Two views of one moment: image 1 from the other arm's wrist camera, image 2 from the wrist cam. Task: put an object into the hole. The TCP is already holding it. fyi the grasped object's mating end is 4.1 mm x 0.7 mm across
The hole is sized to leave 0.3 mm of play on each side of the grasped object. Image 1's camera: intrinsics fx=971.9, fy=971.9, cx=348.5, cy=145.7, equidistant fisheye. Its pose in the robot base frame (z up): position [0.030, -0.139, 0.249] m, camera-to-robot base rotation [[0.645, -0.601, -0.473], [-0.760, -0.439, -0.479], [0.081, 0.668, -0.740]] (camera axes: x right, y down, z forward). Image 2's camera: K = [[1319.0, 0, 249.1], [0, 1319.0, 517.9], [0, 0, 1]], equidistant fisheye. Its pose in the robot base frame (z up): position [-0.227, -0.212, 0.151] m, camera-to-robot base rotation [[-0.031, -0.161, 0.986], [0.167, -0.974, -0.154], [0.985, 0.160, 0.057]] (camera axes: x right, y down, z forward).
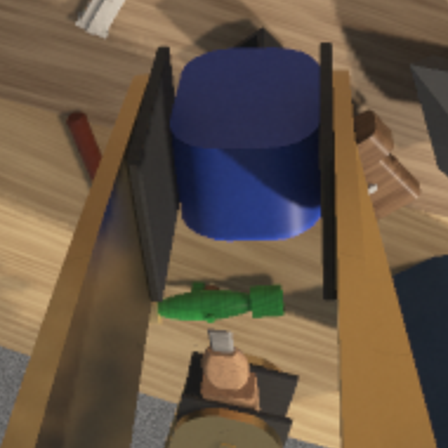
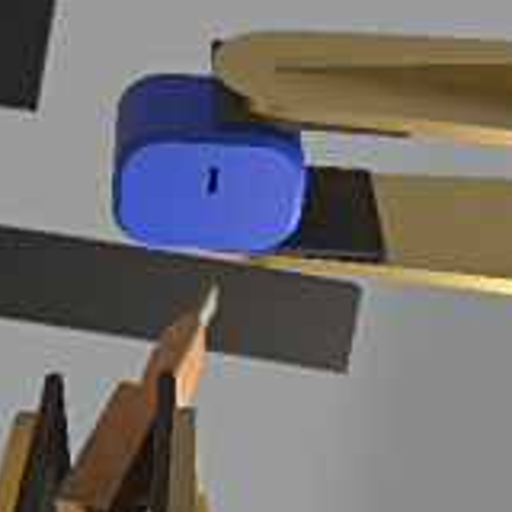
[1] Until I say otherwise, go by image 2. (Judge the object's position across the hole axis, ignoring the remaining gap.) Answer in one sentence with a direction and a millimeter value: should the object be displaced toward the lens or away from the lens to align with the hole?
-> It should be displaced 5 mm away from the lens.

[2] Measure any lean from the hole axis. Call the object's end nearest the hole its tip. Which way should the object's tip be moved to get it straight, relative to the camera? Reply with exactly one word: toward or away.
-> toward

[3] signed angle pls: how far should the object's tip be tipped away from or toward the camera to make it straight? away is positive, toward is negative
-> -4°

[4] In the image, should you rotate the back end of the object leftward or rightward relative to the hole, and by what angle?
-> Rightward, 19°

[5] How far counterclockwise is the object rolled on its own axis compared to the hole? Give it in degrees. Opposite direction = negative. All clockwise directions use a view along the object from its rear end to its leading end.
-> +5
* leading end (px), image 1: [219, 331]
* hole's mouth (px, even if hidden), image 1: [234, 191]
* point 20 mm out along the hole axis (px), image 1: [243, 292]
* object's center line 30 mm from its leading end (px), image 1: [231, 397]
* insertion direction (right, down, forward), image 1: [0.00, -0.82, -0.57]
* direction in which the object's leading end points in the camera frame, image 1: [0.04, -0.59, -0.81]
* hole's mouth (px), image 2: [213, 180]
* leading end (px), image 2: [213, 294]
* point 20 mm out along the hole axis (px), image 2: [217, 273]
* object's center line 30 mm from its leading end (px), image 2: [121, 468]
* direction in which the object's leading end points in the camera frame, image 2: [0.28, -0.69, 0.67]
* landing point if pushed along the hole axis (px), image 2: [207, 149]
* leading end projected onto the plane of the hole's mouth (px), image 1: [201, 186]

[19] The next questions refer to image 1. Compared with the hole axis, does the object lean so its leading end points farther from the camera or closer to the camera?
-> closer
